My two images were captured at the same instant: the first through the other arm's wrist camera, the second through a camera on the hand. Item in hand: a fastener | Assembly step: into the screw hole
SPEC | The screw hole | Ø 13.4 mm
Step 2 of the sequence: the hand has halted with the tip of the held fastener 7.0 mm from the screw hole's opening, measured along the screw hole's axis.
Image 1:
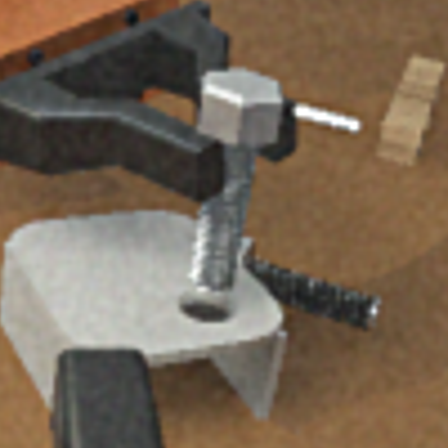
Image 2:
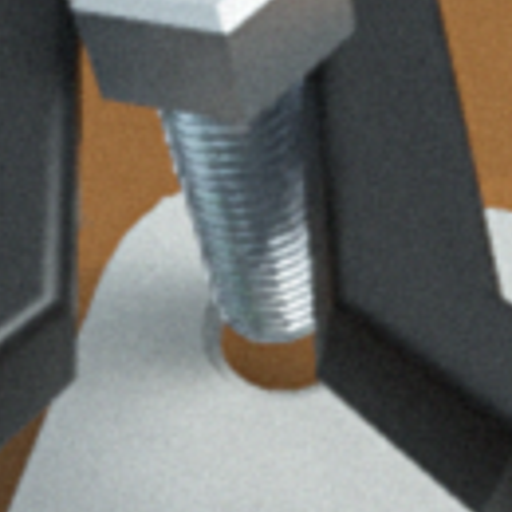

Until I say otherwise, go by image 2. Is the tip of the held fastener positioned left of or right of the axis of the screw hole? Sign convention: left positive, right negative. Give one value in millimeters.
0.0

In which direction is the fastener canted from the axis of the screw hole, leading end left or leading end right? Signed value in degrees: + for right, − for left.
0

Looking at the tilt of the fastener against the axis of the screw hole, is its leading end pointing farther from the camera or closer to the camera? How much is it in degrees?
0°
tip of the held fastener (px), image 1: [211, 282]
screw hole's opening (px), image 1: [207, 305]
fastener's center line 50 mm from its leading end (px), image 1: [241, 102]
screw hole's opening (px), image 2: [284, 324]
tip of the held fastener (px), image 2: [277, 290]
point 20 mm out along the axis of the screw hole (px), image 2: [261, 219]
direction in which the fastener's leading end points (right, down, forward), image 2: [0.18, 0.69, 0.71]
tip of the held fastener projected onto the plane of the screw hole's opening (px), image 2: [284, 324]
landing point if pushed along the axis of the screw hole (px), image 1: [207, 305]
